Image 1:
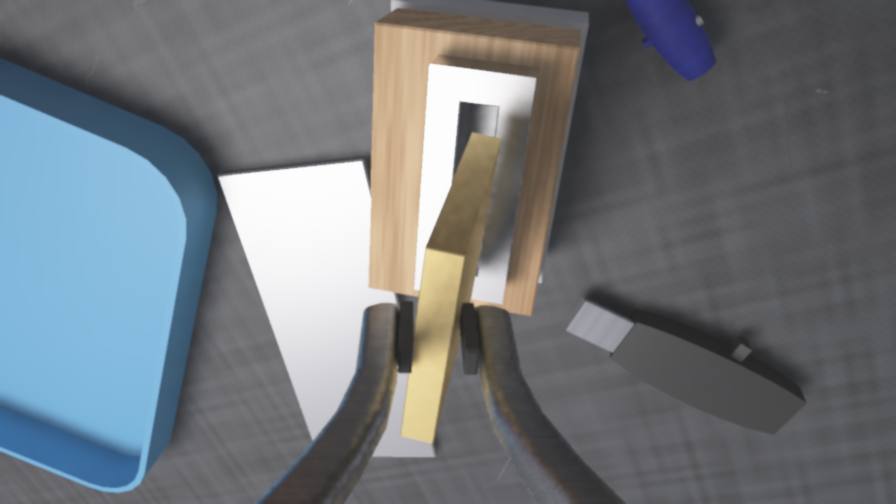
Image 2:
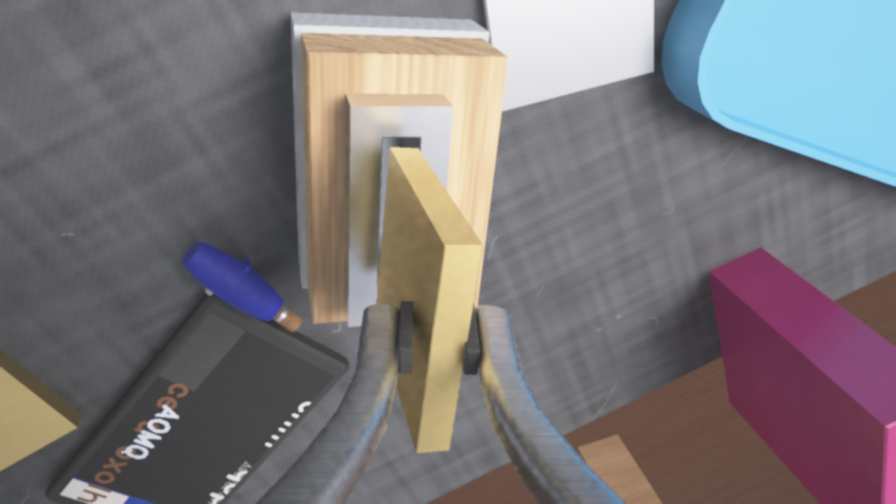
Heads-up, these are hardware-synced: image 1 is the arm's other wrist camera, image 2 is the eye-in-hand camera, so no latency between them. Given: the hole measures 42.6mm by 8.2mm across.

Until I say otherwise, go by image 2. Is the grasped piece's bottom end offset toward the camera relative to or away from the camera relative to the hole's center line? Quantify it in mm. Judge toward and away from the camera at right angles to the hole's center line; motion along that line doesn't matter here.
toward, 2.6 mm

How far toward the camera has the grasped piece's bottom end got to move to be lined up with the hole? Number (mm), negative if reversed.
-2.6

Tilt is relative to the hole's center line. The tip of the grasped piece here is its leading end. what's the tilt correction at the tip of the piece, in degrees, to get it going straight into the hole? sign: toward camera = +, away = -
+2°

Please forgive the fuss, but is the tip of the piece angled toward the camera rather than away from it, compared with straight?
No

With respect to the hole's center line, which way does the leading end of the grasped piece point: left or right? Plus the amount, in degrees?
left, 1°

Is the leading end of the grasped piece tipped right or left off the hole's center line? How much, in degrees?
left, 1°

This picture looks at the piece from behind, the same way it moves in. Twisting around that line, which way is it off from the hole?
Clockwise.

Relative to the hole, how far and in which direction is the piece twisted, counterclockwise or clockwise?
It's twisted 3° clockwise.

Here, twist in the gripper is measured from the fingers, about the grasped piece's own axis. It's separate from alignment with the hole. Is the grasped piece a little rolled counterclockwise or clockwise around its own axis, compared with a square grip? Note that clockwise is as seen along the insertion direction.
clockwise
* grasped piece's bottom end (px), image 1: (472, 220)
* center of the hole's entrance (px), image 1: (469, 194)
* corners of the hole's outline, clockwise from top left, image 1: (460, 102), (497, 107), (477, 275), (444, 270)
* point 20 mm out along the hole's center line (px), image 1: (454, 234)
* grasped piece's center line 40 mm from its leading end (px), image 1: (436, 332)
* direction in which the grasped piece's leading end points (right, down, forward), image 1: [0.18, -0.52, 0.84]
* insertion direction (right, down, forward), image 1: [0.18, -0.48, 0.86]
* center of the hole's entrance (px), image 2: (397, 224)
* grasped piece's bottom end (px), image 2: (395, 235)
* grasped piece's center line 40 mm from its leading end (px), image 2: (438, 336)
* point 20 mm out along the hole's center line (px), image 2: (415, 267)
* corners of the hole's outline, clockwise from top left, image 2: (383, 138), (420, 138), (409, 299), (377, 301)
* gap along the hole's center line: 8.7 mm
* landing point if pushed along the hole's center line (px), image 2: (388, 217)
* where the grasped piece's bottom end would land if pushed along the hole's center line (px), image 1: (477, 203)
